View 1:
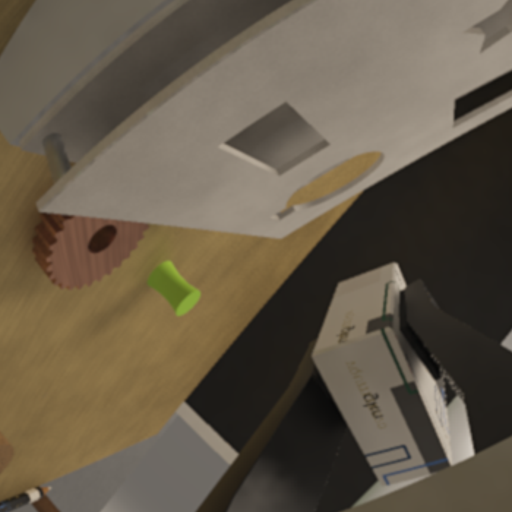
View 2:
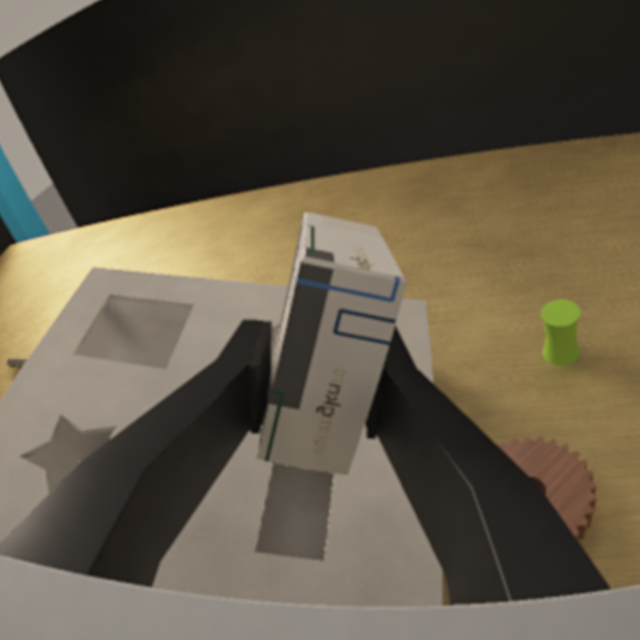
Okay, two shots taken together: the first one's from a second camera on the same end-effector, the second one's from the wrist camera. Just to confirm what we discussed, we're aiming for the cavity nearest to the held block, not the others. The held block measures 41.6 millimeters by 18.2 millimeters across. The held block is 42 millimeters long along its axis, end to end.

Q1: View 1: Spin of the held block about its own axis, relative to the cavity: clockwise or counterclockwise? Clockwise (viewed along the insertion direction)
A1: counterclockwise
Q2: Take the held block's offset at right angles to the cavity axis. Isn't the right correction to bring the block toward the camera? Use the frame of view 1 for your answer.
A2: No
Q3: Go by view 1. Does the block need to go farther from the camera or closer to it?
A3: Farther from the camera, by 7.9 mm.
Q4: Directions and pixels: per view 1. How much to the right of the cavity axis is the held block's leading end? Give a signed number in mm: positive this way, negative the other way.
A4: -1.6
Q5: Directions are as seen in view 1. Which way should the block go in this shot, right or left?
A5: It should go right.
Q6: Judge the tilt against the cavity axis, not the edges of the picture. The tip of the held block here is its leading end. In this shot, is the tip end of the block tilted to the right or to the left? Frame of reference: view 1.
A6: It's tilted to the right.
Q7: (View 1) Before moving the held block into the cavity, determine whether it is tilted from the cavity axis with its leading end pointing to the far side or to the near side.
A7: near side
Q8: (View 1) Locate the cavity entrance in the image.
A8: (281, 144)
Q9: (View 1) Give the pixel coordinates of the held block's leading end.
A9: (359, 300)
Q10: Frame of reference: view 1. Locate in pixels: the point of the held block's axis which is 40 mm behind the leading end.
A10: (415, 423)
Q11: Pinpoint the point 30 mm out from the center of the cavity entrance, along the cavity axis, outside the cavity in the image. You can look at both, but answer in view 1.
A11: (332, 238)
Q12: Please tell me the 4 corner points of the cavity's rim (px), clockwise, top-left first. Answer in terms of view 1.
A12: (217, 147), (286, 101), (330, 144), (279, 176)
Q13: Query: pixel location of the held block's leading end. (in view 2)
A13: (303, 414)
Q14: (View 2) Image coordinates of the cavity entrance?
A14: (299, 494)
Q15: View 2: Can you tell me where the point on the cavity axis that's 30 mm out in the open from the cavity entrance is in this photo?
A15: (303, 435)
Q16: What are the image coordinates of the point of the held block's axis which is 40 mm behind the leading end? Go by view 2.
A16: (345, 248)
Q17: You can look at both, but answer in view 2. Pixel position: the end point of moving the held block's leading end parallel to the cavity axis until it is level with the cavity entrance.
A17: (295, 516)
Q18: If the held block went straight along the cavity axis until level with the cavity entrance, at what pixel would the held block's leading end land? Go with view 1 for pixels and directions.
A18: (271, 138)
